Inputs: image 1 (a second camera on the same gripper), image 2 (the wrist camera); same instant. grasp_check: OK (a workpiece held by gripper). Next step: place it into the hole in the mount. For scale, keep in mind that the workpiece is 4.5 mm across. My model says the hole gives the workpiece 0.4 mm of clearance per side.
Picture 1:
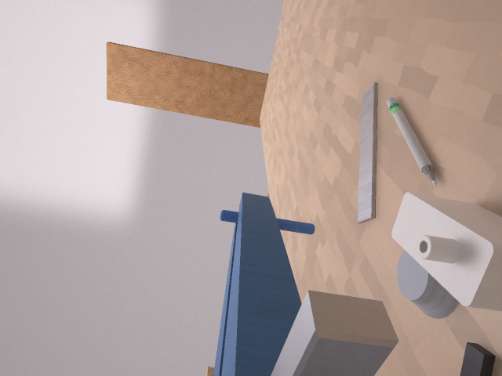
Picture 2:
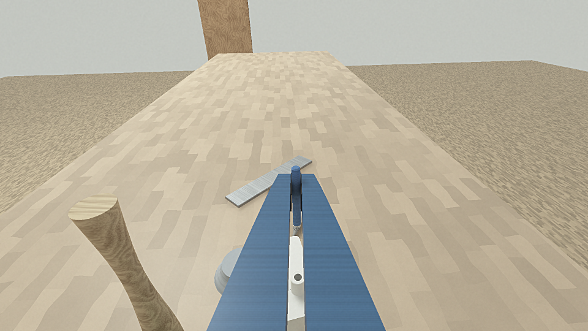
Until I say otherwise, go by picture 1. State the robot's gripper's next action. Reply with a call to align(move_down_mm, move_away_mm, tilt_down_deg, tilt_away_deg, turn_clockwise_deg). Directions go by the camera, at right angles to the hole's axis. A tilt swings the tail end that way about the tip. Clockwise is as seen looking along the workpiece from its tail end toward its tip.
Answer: align(0.1, -0.1, 0, 0, 0)
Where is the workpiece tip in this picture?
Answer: (313, 229)
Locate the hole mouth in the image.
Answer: (423, 246)
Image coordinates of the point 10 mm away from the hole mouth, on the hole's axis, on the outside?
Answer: (401, 243)
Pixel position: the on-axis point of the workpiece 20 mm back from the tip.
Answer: (266, 222)
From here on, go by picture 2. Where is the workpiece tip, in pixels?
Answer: (296, 224)
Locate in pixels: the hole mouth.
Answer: (297, 277)
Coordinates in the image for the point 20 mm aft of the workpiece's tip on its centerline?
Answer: (296, 197)
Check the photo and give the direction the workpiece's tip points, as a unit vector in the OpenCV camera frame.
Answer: [0.02, 0.86, 0.52]
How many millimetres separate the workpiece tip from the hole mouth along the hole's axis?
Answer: 49.0 mm
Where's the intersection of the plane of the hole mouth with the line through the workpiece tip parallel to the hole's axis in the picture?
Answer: (298, 277)
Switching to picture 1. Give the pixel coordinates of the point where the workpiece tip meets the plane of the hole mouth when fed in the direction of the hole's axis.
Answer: (423, 246)
